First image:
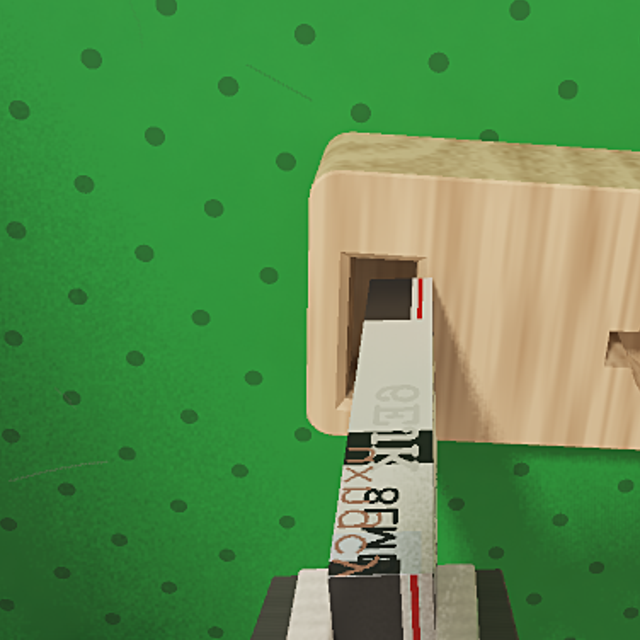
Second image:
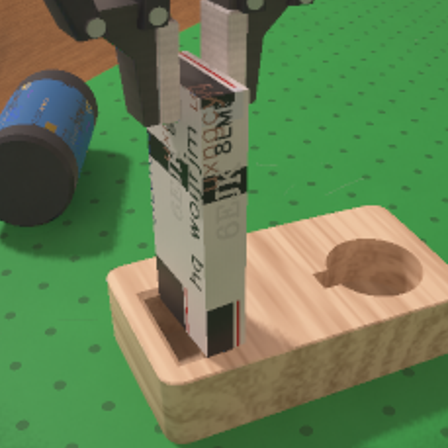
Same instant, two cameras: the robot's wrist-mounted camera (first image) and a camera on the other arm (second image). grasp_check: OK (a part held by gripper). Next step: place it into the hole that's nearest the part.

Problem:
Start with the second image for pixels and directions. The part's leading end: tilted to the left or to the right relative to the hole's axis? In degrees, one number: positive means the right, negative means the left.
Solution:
0

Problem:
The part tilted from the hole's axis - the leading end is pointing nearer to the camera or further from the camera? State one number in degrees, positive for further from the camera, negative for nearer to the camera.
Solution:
0
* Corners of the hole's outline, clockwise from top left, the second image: (142, 295), (182, 283), (224, 347), (181, 361)
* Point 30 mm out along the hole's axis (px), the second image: (177, 242)

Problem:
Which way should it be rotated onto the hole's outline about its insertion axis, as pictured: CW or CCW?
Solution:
CW

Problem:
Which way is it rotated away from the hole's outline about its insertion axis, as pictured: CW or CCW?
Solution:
CCW
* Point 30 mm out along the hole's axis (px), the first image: (371, 417)
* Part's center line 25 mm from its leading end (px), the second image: (198, 256)
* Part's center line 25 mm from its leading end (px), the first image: (400, 414)
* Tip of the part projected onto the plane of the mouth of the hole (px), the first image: (404, 347)
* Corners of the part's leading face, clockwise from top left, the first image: (370, 279), (432, 277), (435, 412), (378, 414)
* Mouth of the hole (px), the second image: (182, 320)
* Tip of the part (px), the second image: (200, 319)
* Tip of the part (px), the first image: (404, 348)
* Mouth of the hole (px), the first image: (380, 336)
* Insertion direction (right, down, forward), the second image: [-0.04, 0.69, 0.72]
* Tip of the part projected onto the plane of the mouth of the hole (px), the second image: (200, 320)
